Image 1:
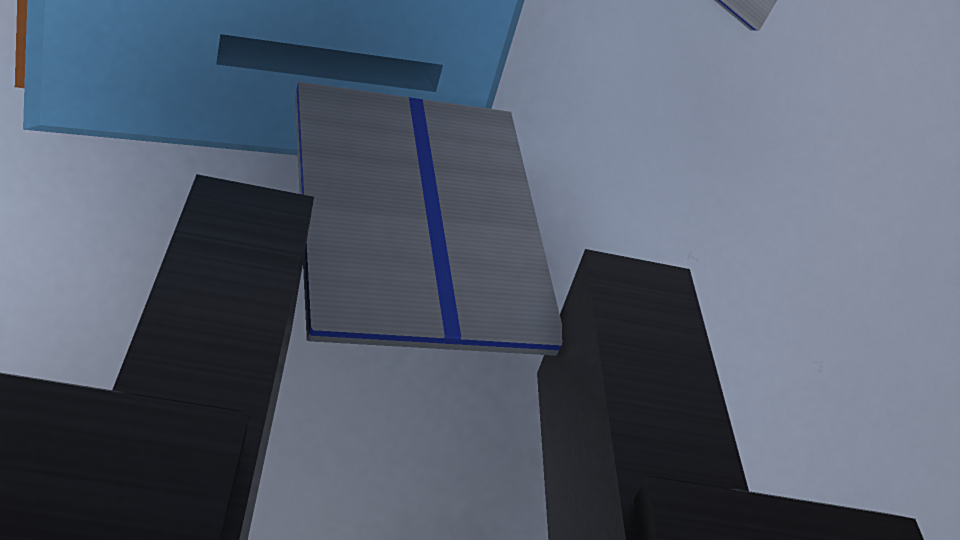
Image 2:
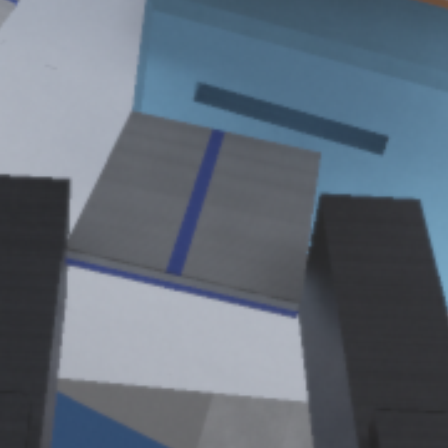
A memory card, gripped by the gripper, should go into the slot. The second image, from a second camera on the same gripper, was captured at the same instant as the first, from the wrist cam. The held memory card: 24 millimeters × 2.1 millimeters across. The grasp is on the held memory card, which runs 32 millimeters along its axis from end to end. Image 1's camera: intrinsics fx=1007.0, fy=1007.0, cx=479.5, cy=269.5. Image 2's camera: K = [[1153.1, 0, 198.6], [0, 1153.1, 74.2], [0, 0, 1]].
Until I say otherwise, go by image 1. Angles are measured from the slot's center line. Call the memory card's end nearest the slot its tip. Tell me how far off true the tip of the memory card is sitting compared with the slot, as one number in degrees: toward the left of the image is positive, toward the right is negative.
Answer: -13°
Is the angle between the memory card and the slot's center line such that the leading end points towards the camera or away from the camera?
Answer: Towards
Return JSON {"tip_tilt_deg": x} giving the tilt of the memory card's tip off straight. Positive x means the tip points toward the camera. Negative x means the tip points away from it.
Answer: {"tip_tilt_deg": 11}
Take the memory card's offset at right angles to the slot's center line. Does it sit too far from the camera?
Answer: Yes.
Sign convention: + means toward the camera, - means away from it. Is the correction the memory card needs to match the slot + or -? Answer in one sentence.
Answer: The correction is +.
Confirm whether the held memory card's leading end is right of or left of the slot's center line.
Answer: Right
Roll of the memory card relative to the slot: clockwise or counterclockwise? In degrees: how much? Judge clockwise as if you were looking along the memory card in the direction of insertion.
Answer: 1° counterclockwise
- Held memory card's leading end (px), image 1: (405,103)
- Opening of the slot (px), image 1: (333,64)
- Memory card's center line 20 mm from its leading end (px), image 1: (426,242)
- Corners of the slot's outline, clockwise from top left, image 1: (220,34), (443,64), (435,92), (216,64)
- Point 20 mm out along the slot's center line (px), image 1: (372,152)
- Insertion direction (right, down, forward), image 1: [-0.30, -0.58, 0.76]
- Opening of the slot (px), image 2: (289,118)
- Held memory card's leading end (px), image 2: (224,137)
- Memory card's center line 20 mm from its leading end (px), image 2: (198,221)
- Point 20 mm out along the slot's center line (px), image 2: (252,230)
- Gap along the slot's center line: 7 mm
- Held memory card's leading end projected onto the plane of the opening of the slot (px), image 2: (238,101)
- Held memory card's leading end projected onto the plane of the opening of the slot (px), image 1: (391,74)
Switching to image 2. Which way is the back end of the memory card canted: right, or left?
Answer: It's canted right.
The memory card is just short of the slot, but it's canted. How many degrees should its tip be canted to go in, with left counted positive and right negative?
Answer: -3°
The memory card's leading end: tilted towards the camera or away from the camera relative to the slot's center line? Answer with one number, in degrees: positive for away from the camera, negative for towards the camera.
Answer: 16
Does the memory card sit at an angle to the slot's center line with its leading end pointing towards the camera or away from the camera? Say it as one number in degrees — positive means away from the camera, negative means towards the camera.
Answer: 16
